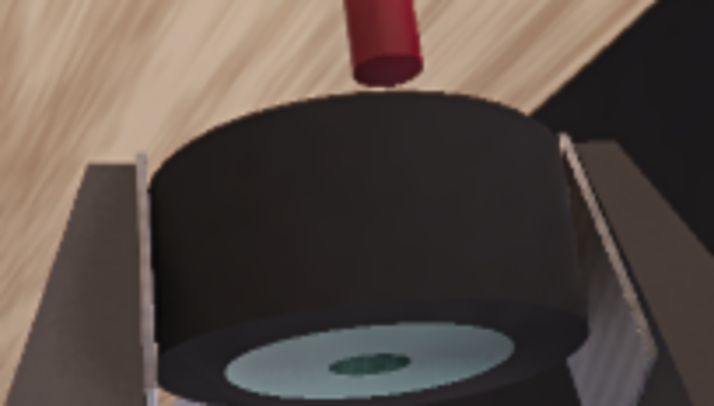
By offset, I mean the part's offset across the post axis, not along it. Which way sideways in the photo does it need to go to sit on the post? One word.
right

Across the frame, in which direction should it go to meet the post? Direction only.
right

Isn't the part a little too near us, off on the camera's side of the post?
No

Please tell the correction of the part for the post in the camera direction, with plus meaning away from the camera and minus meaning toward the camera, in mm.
-1.6 mm
